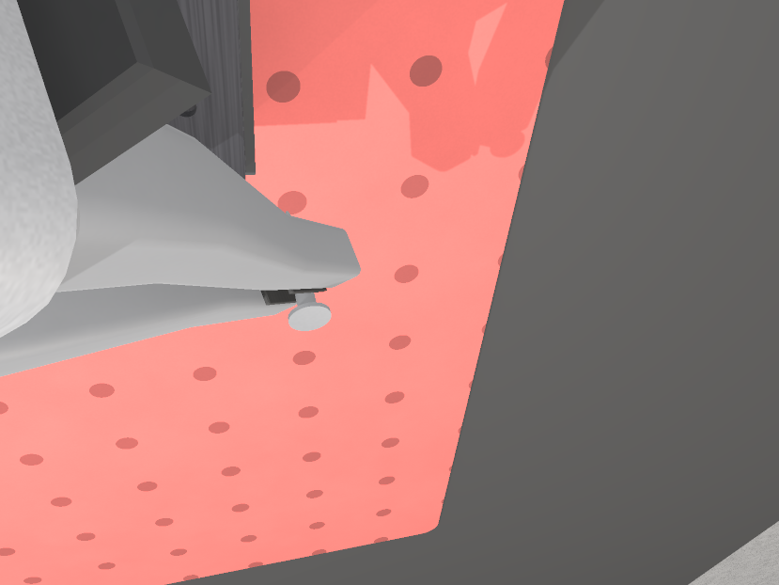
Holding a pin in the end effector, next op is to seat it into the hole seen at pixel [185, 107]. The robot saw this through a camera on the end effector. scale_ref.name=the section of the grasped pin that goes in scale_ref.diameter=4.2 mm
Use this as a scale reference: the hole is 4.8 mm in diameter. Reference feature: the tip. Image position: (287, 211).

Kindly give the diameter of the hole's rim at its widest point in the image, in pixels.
23 px

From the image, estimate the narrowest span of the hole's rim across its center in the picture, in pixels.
19 px

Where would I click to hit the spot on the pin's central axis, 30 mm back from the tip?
(308, 312)

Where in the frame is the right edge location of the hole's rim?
(196, 107)

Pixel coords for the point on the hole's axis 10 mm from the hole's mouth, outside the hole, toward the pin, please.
(182, 132)

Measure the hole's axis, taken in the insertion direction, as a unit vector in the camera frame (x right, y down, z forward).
[-0.10, -0.70, 0.71]

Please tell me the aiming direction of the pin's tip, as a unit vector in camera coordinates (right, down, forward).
[-0.19, -0.78, 0.60]

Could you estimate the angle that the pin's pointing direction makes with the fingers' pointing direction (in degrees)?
63 degrees

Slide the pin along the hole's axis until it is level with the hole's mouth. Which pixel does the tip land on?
(286, 201)

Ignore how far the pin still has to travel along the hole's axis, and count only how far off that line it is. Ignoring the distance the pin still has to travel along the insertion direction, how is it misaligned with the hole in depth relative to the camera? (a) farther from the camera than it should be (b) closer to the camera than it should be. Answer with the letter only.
a

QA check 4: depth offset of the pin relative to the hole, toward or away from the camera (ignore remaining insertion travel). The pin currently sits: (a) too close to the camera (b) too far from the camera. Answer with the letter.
b

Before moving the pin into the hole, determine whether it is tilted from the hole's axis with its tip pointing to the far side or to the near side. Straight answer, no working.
Near side

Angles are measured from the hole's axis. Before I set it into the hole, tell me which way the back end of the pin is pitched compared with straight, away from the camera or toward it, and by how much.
Away from the camera by 7°

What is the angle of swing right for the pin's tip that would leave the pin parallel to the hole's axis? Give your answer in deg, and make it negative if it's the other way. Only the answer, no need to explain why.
+6
